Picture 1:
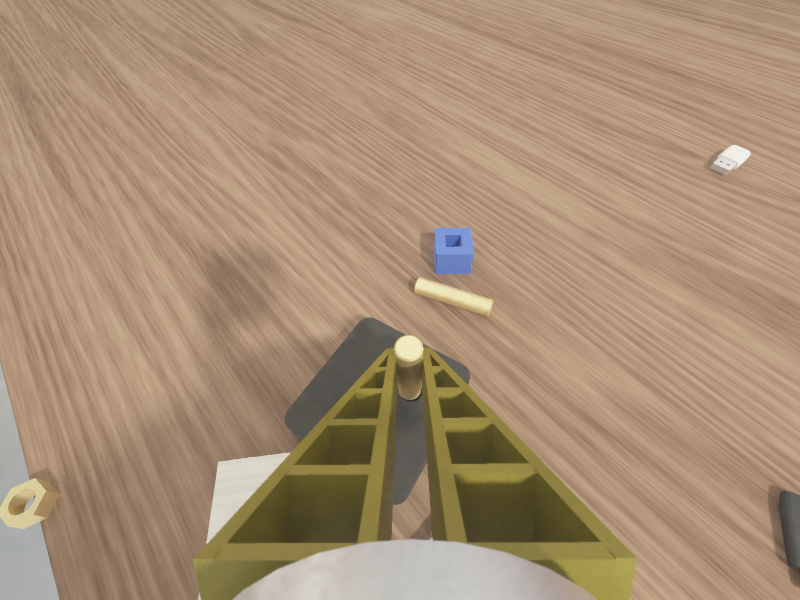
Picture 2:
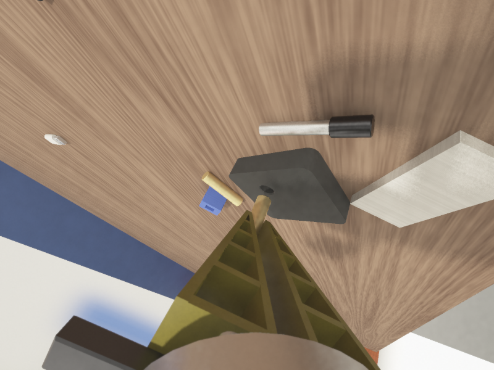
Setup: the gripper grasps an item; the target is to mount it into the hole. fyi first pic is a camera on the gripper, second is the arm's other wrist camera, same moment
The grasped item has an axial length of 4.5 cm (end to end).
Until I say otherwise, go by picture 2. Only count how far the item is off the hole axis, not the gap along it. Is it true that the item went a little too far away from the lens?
No
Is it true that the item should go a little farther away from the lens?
Yes
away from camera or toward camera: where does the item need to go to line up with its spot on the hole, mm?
away from camera, 2.7 mm
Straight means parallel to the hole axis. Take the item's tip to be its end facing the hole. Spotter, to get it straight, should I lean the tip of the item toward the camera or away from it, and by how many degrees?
Toward the camera, 5°
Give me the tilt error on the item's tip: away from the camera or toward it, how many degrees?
Away from the camera, 5°
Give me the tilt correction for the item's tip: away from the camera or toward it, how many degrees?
Toward the camera, 5°
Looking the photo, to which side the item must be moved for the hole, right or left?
Left
